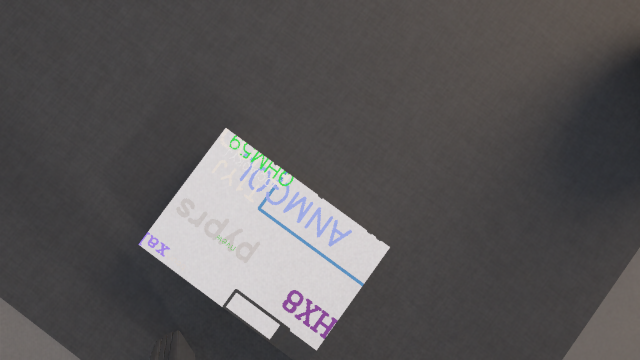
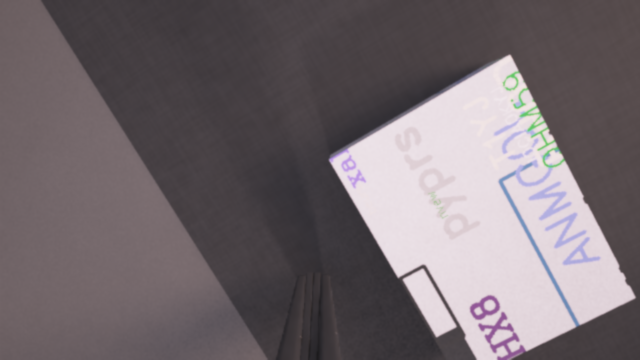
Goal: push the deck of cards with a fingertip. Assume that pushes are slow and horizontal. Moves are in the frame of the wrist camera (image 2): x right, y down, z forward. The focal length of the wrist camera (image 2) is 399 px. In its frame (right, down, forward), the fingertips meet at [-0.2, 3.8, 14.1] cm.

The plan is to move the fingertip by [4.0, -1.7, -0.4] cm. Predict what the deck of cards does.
It slides along with almost no turn.

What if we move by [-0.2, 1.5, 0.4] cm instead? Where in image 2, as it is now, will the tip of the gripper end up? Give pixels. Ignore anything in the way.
[310, 323]

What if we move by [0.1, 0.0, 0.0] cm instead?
[317, 286]

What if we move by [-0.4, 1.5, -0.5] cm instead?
[302, 334]
